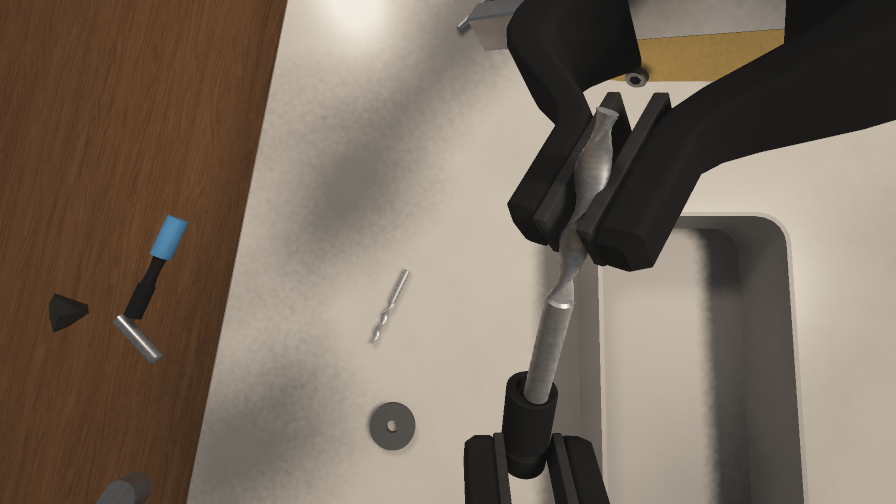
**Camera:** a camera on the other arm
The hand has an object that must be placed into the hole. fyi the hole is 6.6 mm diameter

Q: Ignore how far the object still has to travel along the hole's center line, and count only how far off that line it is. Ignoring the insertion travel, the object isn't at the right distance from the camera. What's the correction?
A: Move it farther from the camera.

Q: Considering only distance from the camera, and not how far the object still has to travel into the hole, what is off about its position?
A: It is too close to the camera

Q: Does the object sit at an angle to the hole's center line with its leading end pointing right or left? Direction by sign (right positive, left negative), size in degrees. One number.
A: -4

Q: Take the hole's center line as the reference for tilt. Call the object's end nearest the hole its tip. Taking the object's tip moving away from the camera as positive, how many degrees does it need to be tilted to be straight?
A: -3°
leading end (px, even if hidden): (535, 395)
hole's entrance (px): (532, 387)
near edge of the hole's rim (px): (530, 399)
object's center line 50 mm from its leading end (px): (597, 148)
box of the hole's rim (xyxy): [516, 376, 548, 400]
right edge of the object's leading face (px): (545, 398)
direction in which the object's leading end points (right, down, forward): [-0.05, 0.84, 0.53]
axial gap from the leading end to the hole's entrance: 1.4 mm
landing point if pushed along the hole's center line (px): (534, 400)
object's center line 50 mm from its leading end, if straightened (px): (573, 140)
